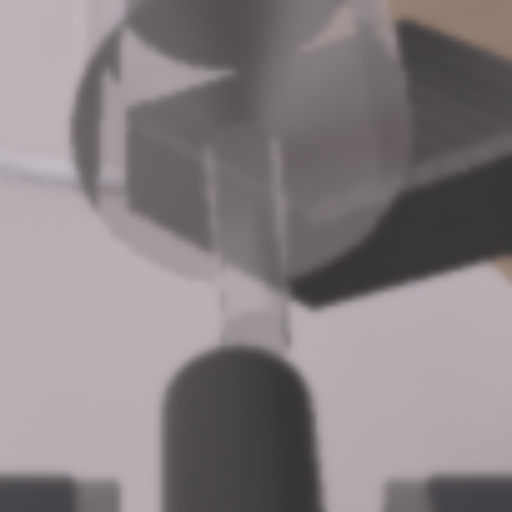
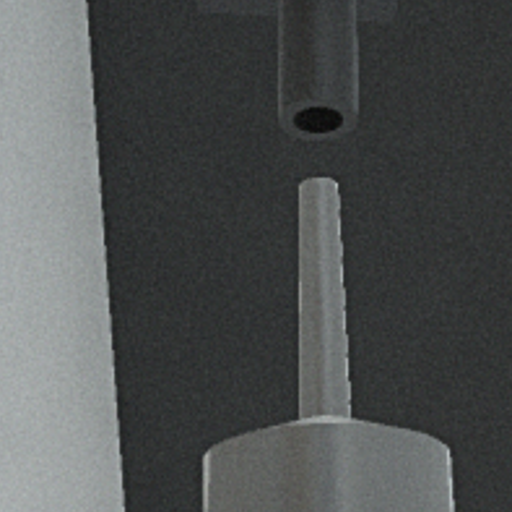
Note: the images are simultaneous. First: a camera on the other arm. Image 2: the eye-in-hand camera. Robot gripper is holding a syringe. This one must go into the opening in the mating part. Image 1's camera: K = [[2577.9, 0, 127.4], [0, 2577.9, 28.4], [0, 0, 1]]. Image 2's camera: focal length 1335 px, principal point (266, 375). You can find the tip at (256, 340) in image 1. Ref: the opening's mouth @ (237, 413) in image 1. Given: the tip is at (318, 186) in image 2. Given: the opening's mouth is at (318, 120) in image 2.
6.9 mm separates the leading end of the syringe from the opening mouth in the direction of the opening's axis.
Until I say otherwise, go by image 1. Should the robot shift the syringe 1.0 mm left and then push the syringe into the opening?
Yes. It's already straight, so go ahead.
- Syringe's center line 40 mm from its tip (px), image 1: (233, 26)
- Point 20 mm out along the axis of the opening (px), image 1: (228, 225)
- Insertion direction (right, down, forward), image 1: [-0.02, 0.35, -0.94]
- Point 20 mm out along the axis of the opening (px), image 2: (318, 335)
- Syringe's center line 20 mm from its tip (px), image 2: (325, 413)
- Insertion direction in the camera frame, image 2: [0.01, -0.94, 0.34]
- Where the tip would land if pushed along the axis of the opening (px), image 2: (318, 114)
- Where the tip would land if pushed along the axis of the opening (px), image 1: (260, 412)

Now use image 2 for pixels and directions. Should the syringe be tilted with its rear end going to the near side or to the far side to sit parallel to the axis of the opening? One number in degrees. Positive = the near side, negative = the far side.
0.3

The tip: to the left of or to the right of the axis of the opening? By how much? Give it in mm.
0.0 mm
